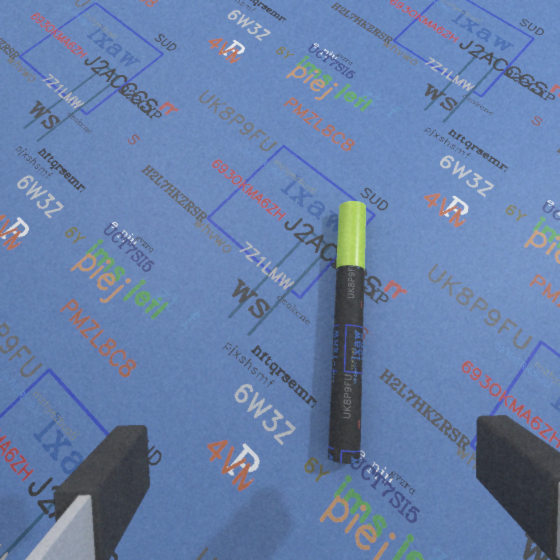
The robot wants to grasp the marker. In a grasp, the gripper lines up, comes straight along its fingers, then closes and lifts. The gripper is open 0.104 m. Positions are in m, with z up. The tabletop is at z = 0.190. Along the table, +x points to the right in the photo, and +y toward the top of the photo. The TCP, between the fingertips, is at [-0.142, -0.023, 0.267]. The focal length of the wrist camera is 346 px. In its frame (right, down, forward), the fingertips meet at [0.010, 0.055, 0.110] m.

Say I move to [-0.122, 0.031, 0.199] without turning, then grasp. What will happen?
It's held firmly, and lifts cleanly.
